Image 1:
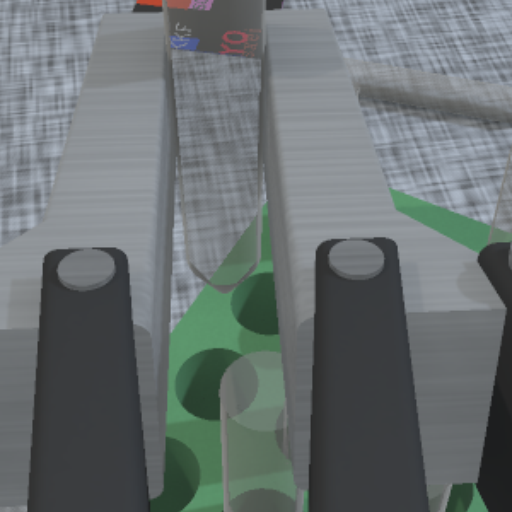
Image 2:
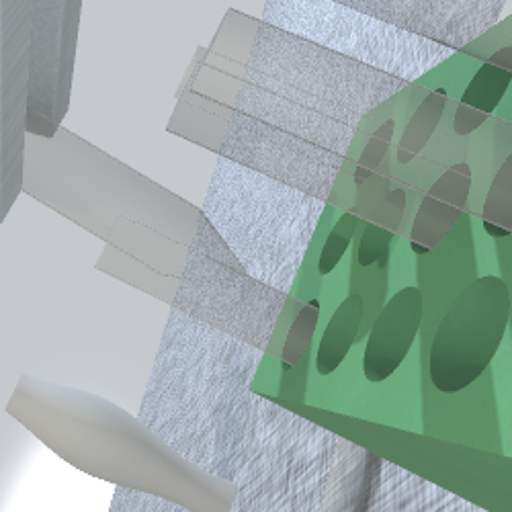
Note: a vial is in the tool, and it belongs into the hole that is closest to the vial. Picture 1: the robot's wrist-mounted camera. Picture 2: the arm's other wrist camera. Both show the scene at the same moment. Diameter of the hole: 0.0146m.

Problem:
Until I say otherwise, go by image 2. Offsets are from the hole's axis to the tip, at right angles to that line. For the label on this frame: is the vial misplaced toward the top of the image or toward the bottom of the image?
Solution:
Bottom

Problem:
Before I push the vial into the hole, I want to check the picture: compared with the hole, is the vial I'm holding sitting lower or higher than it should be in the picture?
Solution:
lower

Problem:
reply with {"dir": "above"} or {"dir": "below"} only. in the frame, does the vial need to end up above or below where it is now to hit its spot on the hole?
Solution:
{"dir": "above"}

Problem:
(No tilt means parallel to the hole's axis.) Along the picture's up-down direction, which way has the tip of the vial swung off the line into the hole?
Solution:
Downward

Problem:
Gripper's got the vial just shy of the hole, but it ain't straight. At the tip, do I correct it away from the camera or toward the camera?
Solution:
Toward

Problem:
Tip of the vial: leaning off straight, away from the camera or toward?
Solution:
Away

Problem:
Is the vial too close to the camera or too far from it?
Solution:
Too far
